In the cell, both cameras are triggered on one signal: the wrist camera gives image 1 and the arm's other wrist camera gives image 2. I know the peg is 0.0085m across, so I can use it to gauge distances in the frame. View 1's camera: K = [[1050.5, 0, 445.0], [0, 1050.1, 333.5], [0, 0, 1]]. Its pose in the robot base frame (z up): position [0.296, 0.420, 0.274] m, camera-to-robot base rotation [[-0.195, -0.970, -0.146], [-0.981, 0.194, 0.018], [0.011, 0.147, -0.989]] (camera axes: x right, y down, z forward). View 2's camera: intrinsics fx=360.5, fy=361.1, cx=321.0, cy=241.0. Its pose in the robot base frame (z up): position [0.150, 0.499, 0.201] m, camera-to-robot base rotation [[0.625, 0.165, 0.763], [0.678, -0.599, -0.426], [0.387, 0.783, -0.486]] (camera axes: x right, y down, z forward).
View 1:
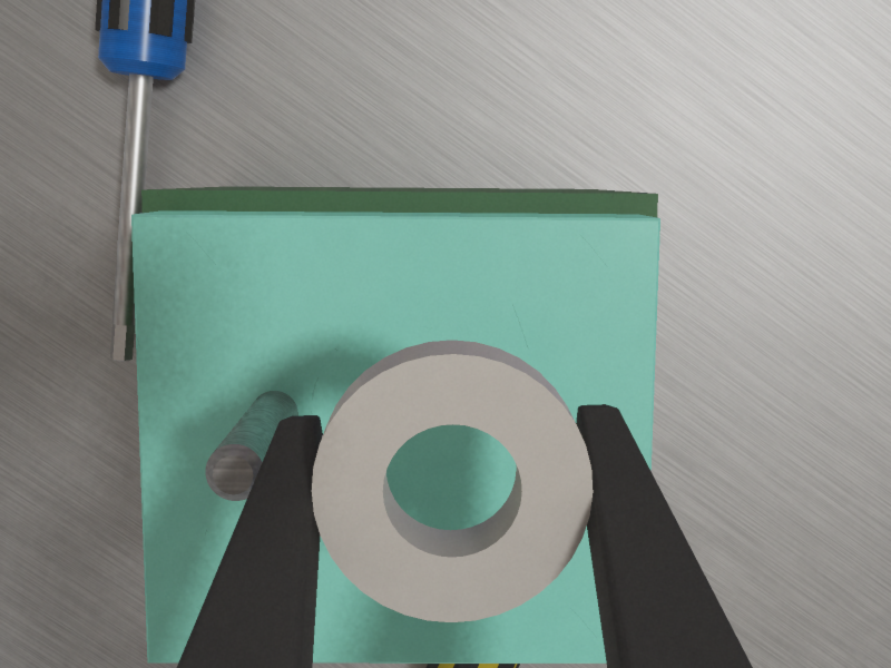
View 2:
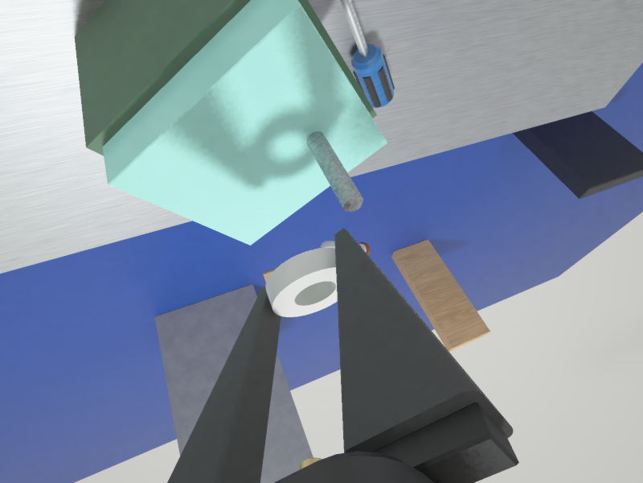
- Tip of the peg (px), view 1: [233, 475]
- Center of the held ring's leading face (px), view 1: [451, 468]
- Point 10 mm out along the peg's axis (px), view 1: [218, 496]
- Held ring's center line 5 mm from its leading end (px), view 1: [451, 480]
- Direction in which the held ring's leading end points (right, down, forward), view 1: [-0.01, -0.19, 0.98]
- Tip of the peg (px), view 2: [354, 206]
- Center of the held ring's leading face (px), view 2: [307, 274]
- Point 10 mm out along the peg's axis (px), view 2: [366, 226]
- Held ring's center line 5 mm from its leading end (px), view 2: [311, 284]
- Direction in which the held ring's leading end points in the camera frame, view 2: [-0.37, -0.77, 0.52]
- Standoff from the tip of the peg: 10.5 mm
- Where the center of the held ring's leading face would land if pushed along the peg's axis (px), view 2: [298, 253]
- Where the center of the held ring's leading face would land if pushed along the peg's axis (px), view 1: [449, 448]

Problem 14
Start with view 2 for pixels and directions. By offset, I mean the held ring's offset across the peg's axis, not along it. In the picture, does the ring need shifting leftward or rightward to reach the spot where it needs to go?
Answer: It needs shifting rightward.

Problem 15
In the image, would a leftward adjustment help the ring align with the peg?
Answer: No

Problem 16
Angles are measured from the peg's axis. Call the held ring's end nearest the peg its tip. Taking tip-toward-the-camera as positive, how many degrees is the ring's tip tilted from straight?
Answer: -2 degrees

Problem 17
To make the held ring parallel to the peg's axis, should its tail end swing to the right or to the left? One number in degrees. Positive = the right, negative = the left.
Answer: 1

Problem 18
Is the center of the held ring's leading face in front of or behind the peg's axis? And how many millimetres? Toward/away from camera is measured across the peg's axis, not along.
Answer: Behind, 12.5 mm

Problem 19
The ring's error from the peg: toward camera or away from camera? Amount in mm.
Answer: Away from camera, 12.5 mm.
